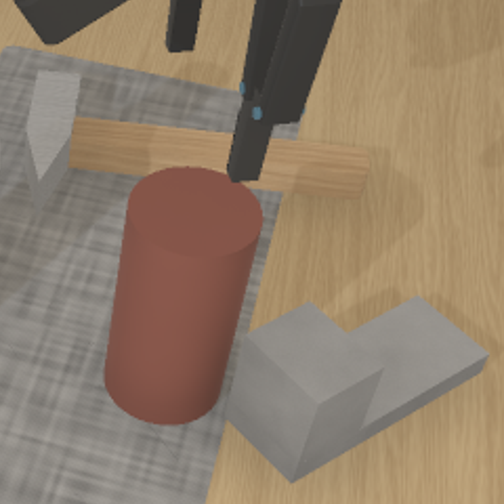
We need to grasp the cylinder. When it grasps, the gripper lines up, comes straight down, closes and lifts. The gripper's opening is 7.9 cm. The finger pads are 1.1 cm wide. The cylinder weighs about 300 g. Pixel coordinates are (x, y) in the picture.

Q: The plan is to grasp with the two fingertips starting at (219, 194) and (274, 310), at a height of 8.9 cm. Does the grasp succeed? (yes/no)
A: no
